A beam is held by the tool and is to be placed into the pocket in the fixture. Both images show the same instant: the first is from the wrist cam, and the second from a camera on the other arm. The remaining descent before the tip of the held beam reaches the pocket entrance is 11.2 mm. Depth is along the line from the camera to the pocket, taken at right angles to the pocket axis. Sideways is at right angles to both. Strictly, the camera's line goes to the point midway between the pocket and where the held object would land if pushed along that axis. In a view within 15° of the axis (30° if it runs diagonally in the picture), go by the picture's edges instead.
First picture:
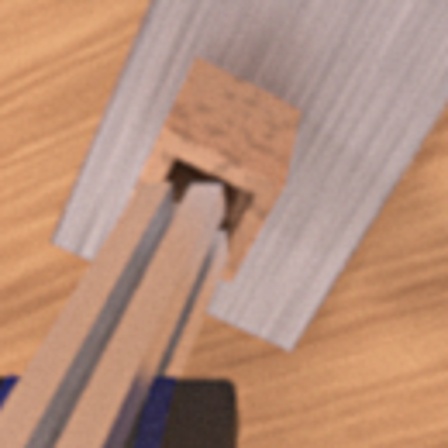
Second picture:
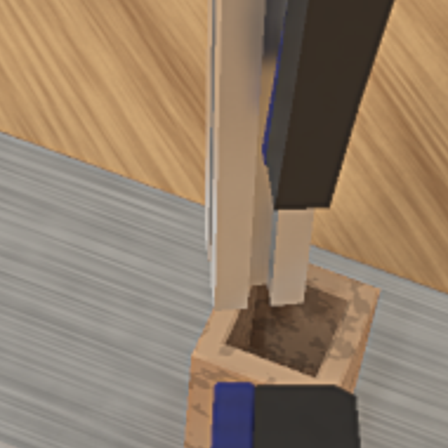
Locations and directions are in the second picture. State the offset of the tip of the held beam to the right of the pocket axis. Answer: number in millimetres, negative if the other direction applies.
-4.8
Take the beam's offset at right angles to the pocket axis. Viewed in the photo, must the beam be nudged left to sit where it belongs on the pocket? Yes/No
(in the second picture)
No
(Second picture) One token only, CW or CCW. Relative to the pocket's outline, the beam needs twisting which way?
CW
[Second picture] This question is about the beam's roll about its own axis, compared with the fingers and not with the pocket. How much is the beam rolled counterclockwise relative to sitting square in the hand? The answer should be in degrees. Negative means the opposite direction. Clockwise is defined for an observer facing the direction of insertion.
0
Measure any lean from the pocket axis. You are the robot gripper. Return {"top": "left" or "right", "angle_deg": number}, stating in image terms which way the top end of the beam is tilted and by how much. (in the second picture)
{"top": "left", "angle_deg": 2}
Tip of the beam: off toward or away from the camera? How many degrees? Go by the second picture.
Away, 3°
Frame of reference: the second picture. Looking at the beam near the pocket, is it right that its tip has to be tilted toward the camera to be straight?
Yes
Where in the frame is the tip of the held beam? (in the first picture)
(185, 220)
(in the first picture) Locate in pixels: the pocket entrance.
(197, 210)
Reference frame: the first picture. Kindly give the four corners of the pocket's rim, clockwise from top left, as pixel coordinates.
(174, 157), (254, 196), (219, 259), (143, 224)
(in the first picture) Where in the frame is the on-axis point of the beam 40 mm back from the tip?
(88, 415)
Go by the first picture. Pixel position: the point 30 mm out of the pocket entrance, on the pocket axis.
(152, 340)
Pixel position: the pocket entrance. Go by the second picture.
(287, 320)
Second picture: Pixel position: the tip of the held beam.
(253, 268)
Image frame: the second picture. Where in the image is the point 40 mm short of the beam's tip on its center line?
(266, 58)
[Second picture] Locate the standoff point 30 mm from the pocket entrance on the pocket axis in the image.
(312, 175)
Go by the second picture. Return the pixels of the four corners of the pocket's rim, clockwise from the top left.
(260, 266), (349, 298), (316, 376), (225, 342)
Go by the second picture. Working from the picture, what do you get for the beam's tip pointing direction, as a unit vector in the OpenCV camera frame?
[-0.03, 0.45, 0.89]
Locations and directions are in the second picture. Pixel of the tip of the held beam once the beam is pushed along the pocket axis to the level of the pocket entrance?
(247, 317)
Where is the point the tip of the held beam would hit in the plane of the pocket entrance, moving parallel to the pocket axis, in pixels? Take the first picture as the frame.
(200, 178)
